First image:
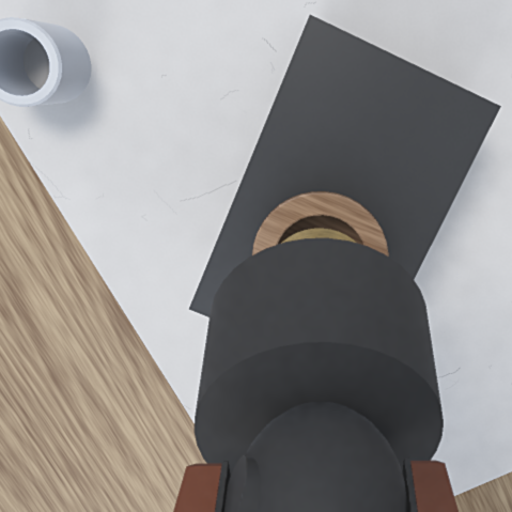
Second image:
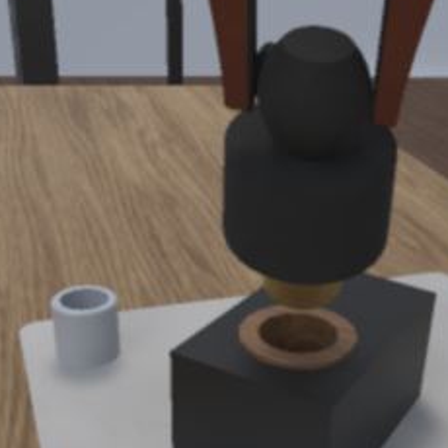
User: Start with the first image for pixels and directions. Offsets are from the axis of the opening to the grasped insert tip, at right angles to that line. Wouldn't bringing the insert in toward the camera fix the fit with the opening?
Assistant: No
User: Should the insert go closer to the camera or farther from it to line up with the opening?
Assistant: Farther
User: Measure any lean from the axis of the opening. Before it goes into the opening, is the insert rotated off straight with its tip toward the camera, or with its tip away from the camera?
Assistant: It's rotated with its tip toward the camera.
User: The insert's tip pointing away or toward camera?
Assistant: toward
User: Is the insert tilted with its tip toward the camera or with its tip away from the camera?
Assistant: It's tilted 19° with its tip toward the camera.
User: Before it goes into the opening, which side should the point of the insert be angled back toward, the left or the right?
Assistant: It should be angled back toward the right.
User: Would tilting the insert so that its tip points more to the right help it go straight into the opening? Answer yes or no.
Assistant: yes
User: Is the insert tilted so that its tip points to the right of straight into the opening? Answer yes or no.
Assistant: no
